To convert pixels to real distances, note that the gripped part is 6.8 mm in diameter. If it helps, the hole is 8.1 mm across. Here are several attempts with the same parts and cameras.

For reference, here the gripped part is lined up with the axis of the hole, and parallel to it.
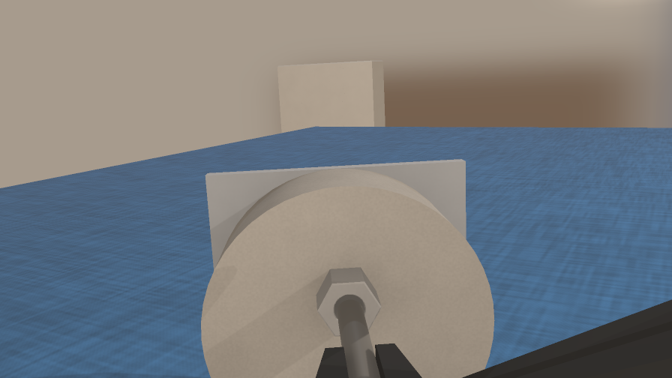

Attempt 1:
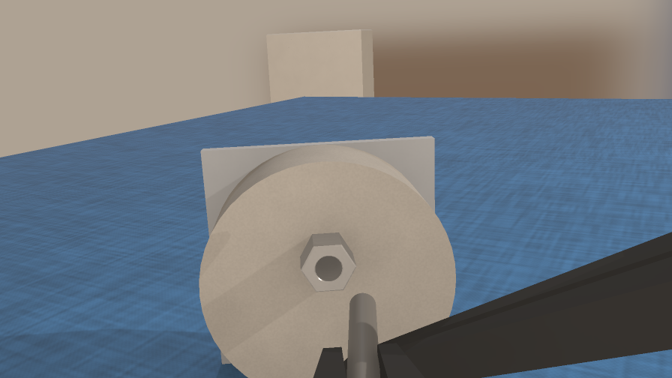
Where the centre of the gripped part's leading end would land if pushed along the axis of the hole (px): [352, 266]
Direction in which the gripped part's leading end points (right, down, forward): [0.04, -0.25, 0.97]
